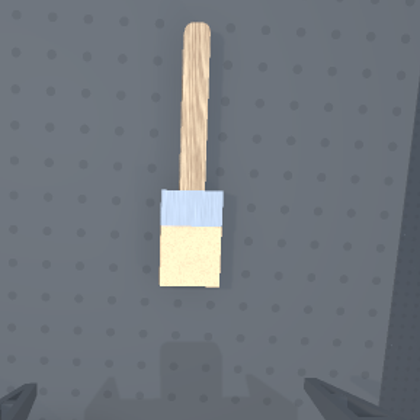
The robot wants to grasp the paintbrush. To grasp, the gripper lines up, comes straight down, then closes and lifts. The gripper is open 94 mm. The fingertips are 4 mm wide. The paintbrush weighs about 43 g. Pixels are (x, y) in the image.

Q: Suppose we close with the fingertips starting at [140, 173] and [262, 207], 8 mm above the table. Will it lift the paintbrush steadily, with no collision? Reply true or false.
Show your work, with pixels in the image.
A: Way in: clear.
The fingers overlap it by 5 mm from their tips.
Width at the pads: 32 mm
Once gripped, the pads press on it about 15° from head-on.
Weight: about 43 g
Center of mass: [191, 185], 7 mm horizontally from the middle of where it's gripped
The pads can hold that.
Answer: true
